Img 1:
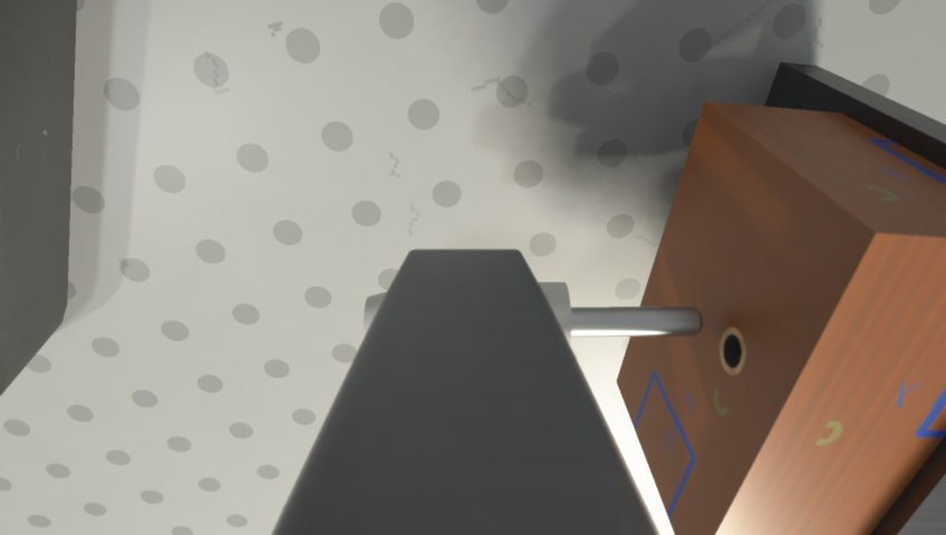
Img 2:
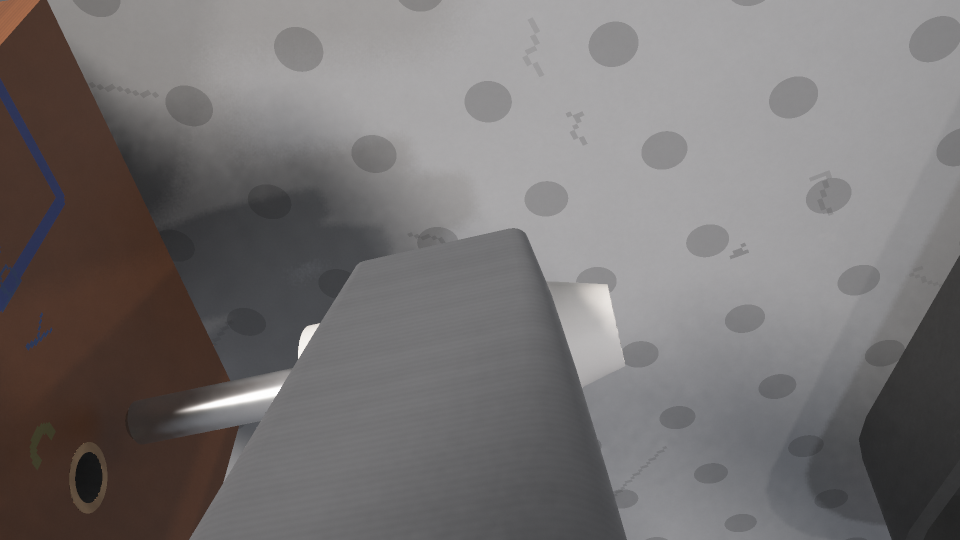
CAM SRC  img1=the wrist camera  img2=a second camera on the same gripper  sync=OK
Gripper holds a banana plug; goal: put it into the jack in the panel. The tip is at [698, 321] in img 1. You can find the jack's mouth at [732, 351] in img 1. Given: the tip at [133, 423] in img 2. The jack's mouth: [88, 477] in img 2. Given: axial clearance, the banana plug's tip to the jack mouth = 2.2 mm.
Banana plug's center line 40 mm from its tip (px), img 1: [399, 322]
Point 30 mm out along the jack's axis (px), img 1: [497, 341]
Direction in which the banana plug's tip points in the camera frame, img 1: [1.00, 0.00, 0.01]
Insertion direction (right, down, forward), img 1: [0.99, 0.06, 0.11]
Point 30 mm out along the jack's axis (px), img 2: [432, 449]
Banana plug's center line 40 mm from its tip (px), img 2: [568, 334]
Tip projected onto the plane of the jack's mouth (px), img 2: [111, 425]
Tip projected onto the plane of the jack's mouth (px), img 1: [714, 322]
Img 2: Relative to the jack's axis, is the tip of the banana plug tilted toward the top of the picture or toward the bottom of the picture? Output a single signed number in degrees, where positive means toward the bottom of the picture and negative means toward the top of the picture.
6
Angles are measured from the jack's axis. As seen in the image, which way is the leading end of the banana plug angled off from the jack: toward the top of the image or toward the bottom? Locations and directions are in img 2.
bottom
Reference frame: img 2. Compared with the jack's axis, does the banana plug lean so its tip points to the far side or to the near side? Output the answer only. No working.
Far side
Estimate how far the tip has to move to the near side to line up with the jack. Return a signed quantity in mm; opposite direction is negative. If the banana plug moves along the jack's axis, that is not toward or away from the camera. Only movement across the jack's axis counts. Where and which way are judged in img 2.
3.9
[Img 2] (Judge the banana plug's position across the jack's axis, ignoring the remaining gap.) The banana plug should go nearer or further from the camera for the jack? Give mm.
Nearer, 3.9 mm.
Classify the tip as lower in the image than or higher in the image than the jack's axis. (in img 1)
Higher
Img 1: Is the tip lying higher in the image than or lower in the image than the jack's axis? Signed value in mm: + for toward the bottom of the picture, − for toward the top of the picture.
-3.6
